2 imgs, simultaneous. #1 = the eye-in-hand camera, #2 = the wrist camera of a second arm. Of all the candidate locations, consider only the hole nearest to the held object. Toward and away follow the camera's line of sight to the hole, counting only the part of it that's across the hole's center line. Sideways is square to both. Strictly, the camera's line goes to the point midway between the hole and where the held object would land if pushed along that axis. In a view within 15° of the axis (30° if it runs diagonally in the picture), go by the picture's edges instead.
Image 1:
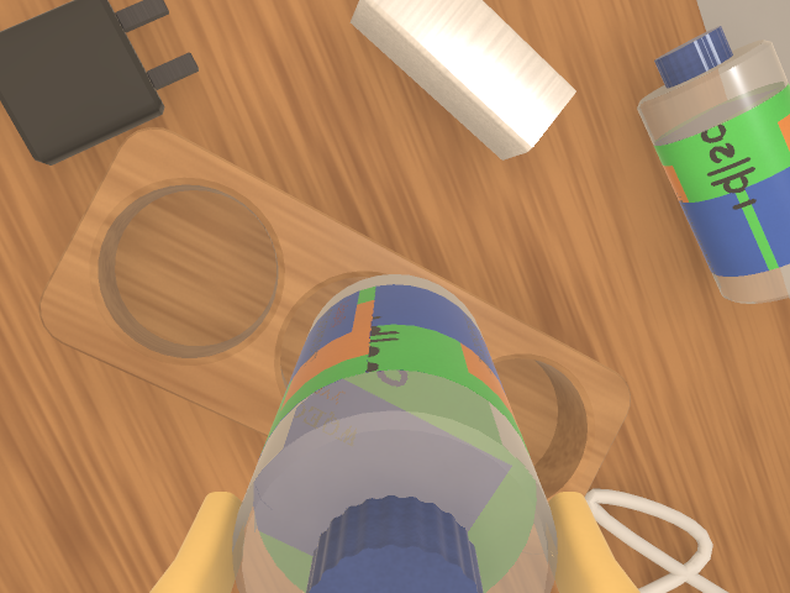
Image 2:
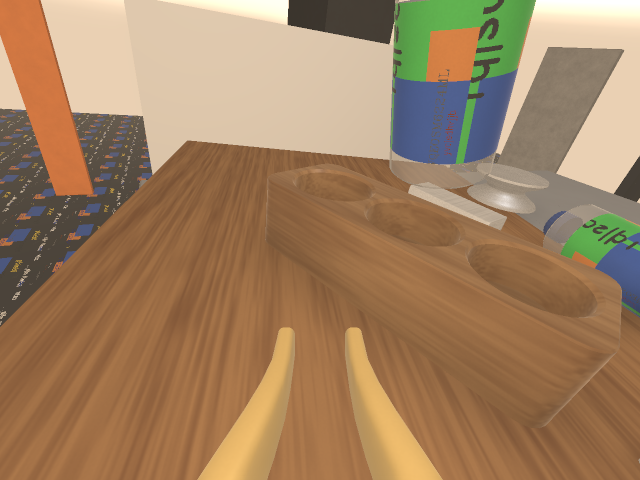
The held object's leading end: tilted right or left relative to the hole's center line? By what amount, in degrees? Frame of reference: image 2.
right, 10 deg
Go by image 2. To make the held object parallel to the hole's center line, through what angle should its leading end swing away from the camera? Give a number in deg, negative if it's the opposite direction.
-12
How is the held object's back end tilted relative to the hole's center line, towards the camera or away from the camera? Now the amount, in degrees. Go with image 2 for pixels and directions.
towards, 12 deg
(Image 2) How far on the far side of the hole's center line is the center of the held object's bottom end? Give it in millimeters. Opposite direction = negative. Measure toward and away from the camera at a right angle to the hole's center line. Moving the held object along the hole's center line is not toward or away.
5.7
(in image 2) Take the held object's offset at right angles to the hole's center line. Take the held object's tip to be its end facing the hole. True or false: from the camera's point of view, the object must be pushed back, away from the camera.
False
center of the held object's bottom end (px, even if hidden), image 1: (394, 359)
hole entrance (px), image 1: (363, 359)
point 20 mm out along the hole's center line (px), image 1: (373, 371)
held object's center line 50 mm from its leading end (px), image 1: (394, 442)
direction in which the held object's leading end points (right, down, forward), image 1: [0.00, -0.26, 0.96]
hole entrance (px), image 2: (413, 219)
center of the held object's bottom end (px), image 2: (437, 167)
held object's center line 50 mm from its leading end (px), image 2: (452, 62)
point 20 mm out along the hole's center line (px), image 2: (423, 186)
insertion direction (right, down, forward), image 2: [-0.13, 0.85, 0.51]
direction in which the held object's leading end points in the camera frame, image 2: [0.11, 0.78, 0.62]
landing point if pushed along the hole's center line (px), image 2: (420, 217)
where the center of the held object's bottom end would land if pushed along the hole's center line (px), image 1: (376, 343)
